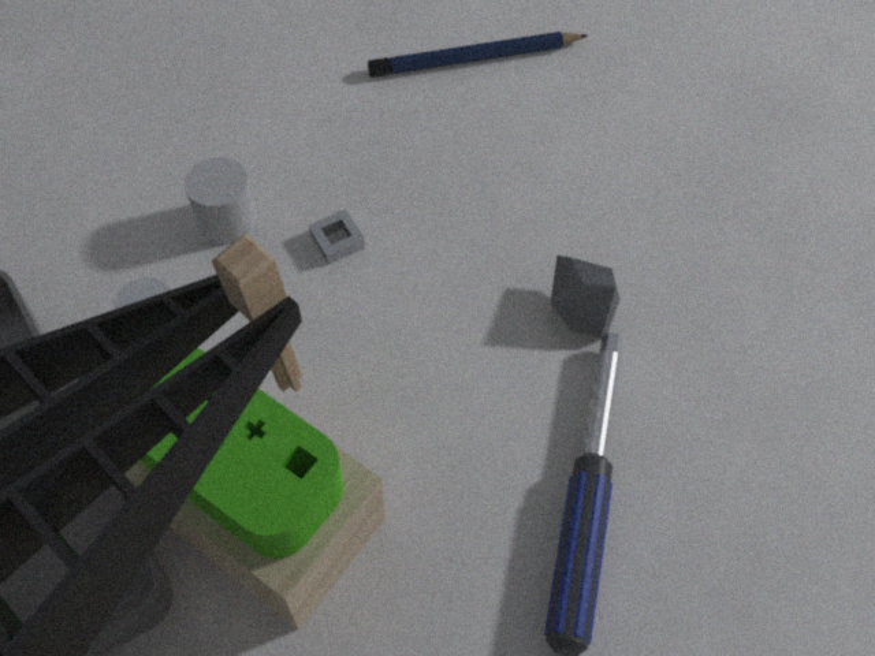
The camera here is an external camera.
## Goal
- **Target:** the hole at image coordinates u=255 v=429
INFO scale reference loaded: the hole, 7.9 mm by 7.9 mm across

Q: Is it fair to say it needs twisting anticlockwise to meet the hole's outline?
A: Yes
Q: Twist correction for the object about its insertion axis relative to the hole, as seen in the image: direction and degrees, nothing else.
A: counterclockwise 9°
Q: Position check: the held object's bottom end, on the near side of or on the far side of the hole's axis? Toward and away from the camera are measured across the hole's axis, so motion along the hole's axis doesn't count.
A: Near side
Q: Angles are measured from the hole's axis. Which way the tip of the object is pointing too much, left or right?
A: It points too much to the right.
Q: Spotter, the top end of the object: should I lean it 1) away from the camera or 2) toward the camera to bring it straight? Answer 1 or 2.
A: 1
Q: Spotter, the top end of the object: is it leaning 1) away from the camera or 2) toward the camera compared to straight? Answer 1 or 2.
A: 2
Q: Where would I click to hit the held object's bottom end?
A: (290, 381)
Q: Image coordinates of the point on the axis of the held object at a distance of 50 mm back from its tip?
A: (260, 305)
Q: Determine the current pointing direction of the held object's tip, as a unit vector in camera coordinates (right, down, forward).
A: [0.01, 0.43, 0.90]
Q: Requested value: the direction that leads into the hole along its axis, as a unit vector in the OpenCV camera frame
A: [-0.02, 0.51, 0.86]
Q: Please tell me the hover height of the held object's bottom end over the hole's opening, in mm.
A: 40.2 mm
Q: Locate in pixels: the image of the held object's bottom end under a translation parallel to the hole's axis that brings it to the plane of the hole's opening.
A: (303, 436)
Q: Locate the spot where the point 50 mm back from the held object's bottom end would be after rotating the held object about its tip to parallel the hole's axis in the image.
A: (268, 291)
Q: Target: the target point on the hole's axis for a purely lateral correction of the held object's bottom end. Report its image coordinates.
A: (236, 374)
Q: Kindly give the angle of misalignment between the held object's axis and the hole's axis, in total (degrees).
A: 5°
